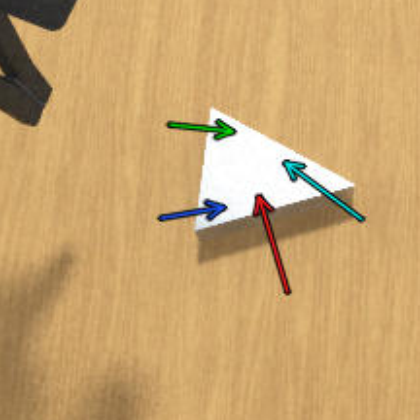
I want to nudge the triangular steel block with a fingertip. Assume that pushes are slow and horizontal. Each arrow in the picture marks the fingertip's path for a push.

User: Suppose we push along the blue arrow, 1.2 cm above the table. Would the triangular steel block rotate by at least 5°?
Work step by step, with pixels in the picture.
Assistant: The push goes from (160, 218) to (223, 207).
In the picture, it goes mostly right.
The center of mass is at (254, 180).
The push's line passes below the center of mass.
Pushing right, below the center of mass, turns it counterclockwise.
Answer: Yes
